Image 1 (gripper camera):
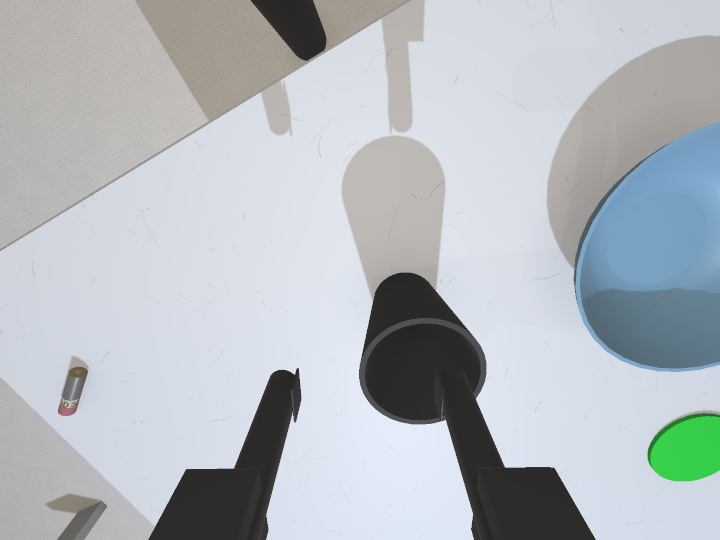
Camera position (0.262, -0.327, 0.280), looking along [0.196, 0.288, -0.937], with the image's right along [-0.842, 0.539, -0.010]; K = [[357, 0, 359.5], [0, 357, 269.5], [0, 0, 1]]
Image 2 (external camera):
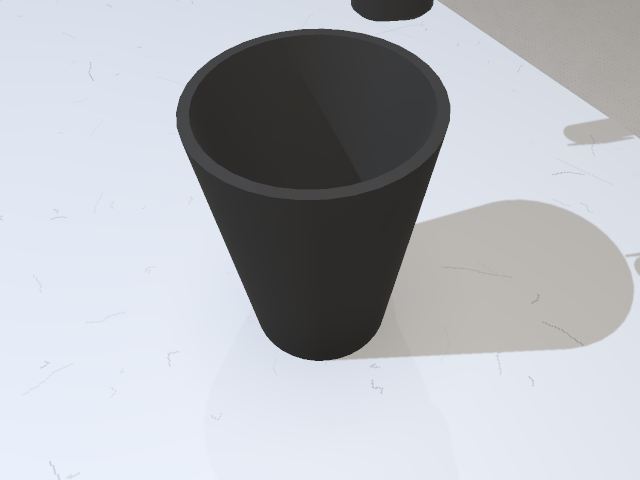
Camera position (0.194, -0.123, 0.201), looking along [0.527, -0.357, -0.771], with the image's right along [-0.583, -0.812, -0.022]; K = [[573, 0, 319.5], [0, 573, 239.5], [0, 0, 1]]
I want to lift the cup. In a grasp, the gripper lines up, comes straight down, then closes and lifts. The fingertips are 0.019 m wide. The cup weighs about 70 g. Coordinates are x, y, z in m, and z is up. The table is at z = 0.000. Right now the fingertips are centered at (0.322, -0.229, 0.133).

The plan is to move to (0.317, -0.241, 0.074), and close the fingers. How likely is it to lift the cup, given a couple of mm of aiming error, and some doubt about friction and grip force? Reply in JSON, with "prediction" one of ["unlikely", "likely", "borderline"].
{"prediction": "unlikely"}

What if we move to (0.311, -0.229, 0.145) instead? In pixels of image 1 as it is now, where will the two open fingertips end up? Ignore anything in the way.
(315, 389) and (460, 388)

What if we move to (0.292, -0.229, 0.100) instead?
(352, 322) and (470, 321)

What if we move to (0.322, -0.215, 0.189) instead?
(297, 509) and (482, 509)

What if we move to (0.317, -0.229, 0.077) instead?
(320, 323) and (425, 322)
